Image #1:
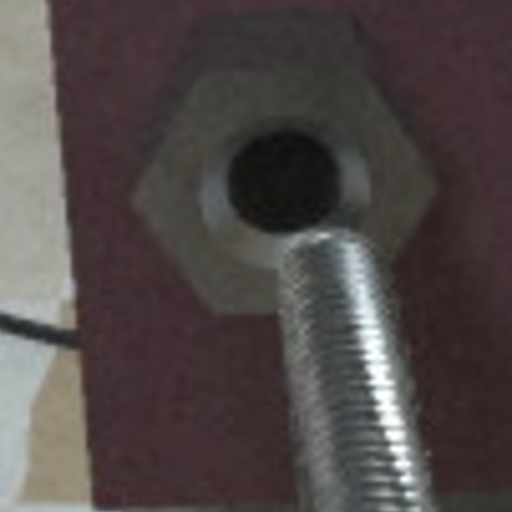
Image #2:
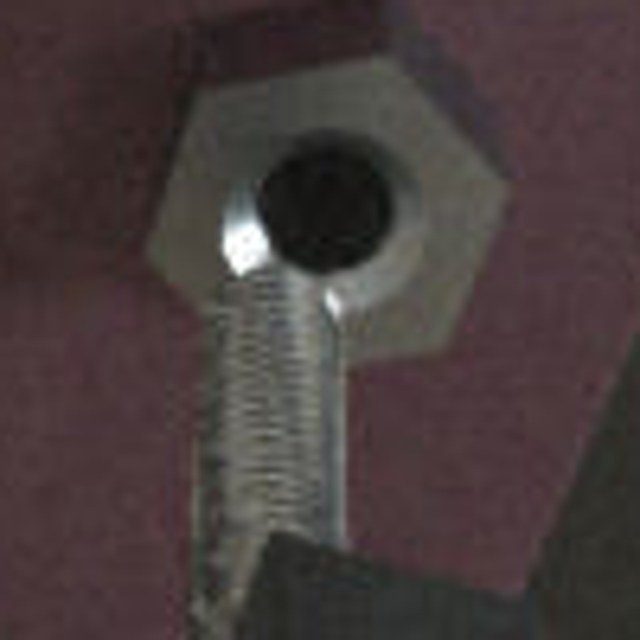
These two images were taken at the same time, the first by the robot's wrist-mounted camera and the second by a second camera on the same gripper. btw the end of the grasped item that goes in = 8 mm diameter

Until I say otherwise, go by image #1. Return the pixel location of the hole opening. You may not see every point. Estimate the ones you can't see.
(285, 194)

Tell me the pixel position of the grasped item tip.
(334, 278)

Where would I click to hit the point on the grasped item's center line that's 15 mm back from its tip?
(350, 390)

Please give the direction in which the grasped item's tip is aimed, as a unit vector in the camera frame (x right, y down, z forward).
[-0.07, -0.50, 0.86]

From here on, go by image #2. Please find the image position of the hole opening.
(325, 224)

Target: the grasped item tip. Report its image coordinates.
(273, 323)

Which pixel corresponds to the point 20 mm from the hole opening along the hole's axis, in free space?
(327, 385)

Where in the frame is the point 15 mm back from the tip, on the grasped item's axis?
(270, 454)

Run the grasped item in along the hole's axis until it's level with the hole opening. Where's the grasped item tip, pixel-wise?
(275, 254)

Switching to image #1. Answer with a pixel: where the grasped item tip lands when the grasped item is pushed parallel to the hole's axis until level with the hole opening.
(325, 220)

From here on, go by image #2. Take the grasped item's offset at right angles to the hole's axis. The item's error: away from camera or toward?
Away from the camera.

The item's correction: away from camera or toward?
Toward the camera.

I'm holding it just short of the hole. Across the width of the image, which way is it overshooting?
To the left.

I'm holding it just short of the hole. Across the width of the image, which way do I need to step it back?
To the right.
